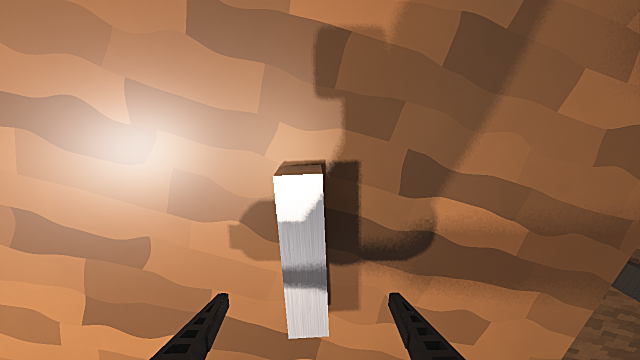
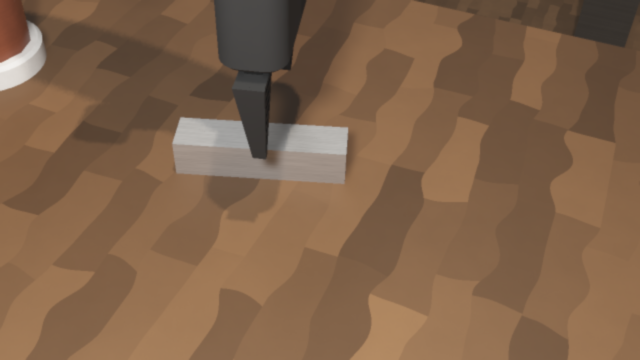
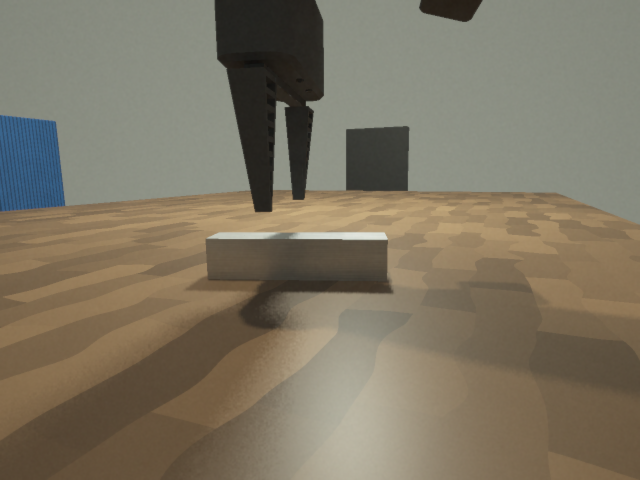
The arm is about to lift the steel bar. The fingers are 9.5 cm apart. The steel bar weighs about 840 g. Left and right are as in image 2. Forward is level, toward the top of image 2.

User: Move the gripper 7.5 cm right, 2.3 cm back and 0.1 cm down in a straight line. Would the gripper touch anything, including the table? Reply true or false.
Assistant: false
